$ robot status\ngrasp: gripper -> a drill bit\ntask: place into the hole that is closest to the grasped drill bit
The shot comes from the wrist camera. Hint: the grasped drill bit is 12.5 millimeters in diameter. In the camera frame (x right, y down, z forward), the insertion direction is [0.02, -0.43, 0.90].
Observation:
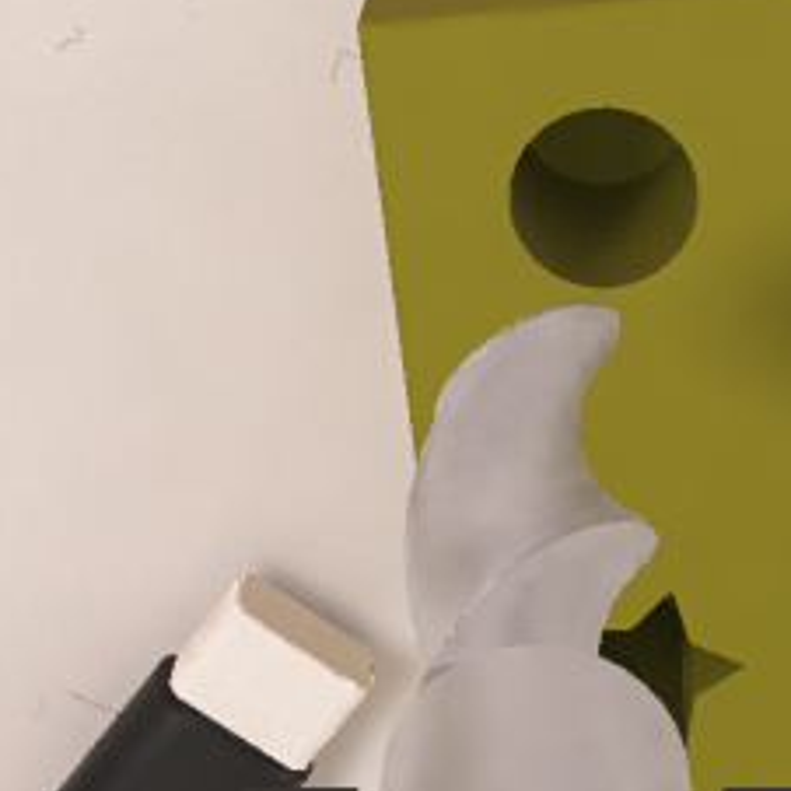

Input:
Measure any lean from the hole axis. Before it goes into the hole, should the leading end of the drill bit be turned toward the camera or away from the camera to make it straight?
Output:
toward
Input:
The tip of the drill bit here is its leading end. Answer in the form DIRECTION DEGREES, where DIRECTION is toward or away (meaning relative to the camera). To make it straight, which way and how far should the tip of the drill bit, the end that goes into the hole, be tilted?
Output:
toward 3
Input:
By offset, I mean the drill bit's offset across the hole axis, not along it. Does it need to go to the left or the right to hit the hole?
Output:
right
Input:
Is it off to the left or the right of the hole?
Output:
left
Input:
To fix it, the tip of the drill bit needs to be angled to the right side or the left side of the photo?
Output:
It needs to be angled to the right side.
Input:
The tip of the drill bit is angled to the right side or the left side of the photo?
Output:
It is angled to the left side.
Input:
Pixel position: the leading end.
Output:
(527, 369)
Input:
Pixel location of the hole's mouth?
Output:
(603, 199)
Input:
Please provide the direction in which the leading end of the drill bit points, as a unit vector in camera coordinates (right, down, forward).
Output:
[-0.01, -0.38, 0.93]
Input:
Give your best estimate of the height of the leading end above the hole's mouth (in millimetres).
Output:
31 mm
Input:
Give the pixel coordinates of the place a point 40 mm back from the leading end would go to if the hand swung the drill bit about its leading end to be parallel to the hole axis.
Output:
(506, 719)
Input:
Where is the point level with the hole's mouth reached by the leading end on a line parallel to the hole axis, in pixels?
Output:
(538, 195)
